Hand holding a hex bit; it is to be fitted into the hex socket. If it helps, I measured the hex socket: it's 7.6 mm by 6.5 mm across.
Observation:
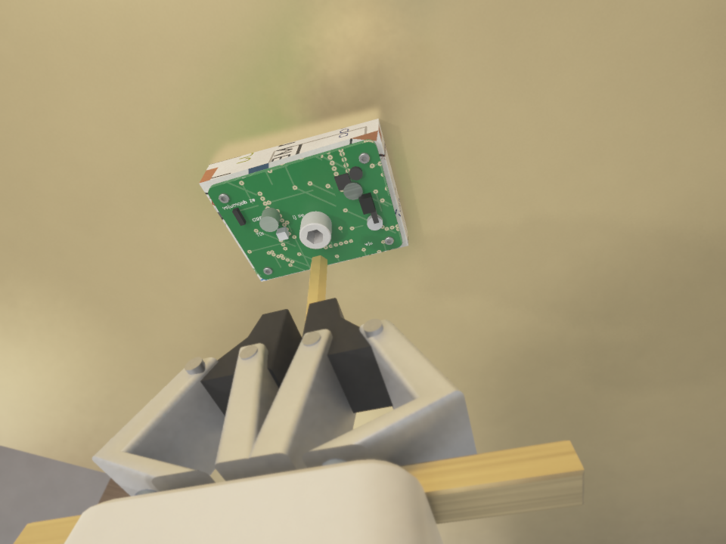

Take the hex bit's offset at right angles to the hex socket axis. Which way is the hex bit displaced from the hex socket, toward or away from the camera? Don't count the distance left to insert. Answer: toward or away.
away

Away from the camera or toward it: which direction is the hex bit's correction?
Toward the camera.

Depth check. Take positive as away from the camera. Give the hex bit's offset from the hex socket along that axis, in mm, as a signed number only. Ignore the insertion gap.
+0.9

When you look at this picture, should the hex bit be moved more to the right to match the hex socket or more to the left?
left

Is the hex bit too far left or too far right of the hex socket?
right
